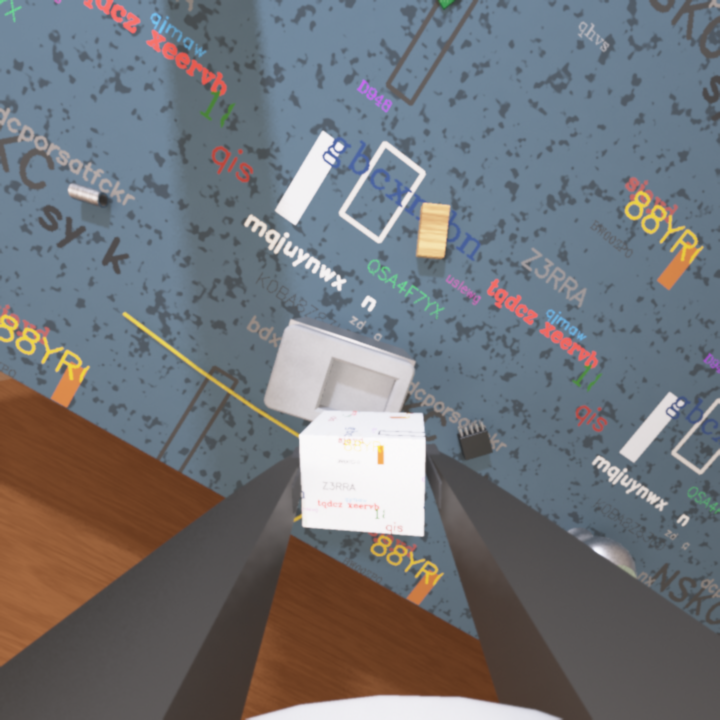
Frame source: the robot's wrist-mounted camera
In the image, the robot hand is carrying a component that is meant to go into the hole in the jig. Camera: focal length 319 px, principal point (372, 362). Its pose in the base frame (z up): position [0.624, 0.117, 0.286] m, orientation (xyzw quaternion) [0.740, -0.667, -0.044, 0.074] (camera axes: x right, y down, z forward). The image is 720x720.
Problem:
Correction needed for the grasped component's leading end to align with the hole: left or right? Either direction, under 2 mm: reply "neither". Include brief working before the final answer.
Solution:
Leading end at (372, 449), hole at (357, 394)
Gap along the axis ≈ 72.7 mm
Pushed straight in, it lands at (368, 401)
Its miss has a component of 11.7 px right
Scale that way ≈ 1.52 px/mm
Offset = 11.7 / 1.52 = 7.7 mm
Final answer: Left

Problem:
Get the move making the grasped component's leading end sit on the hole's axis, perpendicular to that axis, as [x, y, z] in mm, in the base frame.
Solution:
[3.6, 8.2, 0.0]

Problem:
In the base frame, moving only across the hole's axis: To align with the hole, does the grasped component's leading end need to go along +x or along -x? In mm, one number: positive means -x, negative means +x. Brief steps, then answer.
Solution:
Move right ≈ -7.7 mm, along [0.12, -0.99, 0.00]
Move to the far side ≈ -4.5 mm, along [-0.99, -0.12, 0.00]
x: -7.7 × 0.12 + -4.5 × -0.99 = 3.5 mm
Final answer: -3.5

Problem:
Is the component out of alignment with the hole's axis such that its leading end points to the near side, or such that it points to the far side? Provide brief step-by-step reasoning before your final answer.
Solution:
Leading end at (372, 449)
30 mm back along its center line: (361, 483)
If it were straight, that would be at (375, 488)
The difference has a component of 3.8 px to the near side
At about 2.67 px/mm, that's 3.8 / 2.67 = 1.4 mm
Its rear end leans asin(1.4 / 30) = 3° that way, so its leading end points to the far side
Final answer: Far side

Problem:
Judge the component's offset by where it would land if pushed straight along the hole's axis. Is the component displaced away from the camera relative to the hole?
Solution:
Yes

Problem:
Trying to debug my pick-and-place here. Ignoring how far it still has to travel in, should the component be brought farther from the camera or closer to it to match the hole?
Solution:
Closer

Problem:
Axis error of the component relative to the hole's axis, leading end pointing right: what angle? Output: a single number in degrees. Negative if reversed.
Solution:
9

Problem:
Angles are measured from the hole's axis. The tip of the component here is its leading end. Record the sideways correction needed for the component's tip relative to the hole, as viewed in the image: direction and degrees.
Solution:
Left, 9°

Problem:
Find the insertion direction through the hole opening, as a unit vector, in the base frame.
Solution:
[0.00, 0.00, -1.00]

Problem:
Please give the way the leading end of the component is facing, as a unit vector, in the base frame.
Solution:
[-0.03, -0.16, -0.99]

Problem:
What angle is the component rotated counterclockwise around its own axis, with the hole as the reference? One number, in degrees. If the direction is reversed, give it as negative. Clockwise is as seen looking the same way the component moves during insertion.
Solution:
19

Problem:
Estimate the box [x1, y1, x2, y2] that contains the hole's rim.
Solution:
[317, 360, 396, 428]

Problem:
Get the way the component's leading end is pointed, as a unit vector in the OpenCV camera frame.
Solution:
[0.13, -0.12, 0.98]
